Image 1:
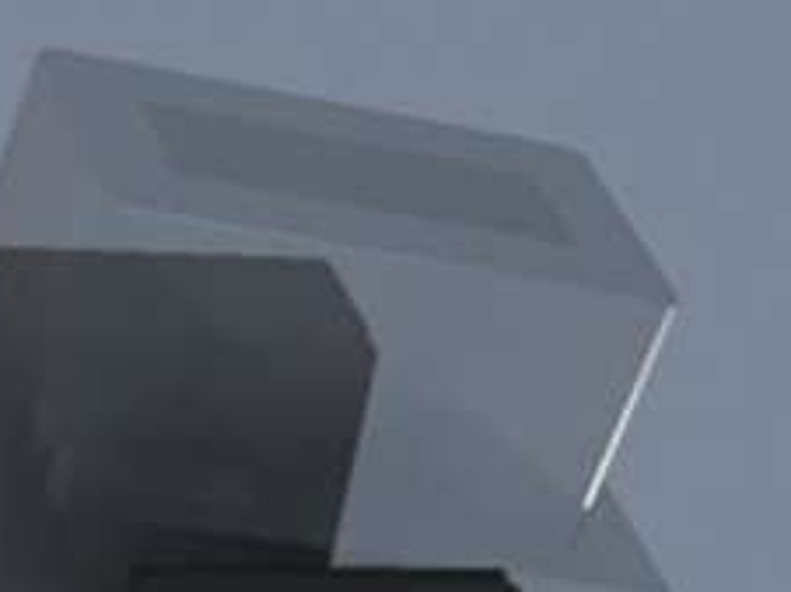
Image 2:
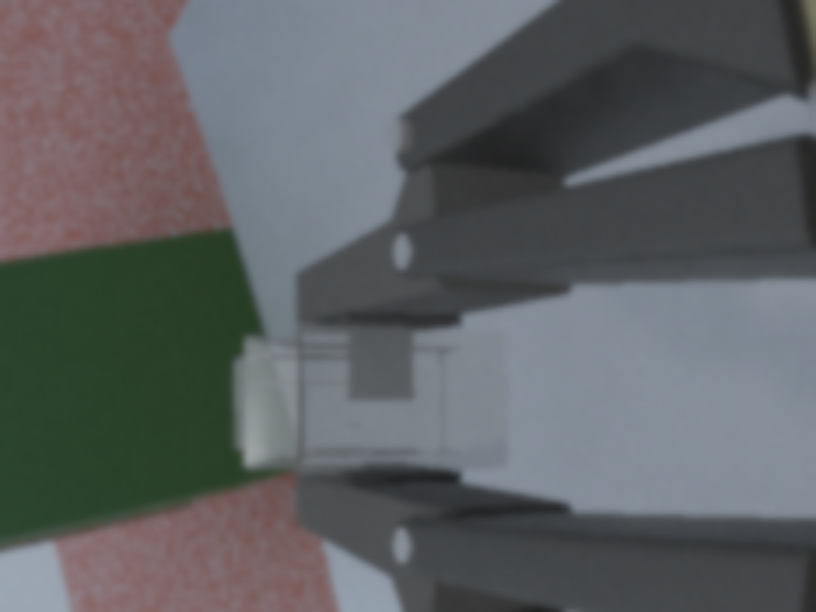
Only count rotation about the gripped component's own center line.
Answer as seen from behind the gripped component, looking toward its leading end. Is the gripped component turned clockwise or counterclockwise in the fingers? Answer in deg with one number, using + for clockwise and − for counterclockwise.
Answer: 0

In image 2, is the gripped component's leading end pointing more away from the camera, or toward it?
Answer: away

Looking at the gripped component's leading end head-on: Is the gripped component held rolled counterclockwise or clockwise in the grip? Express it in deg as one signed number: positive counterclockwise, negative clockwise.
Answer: 0

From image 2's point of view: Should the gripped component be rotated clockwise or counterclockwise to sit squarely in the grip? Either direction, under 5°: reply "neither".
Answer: neither
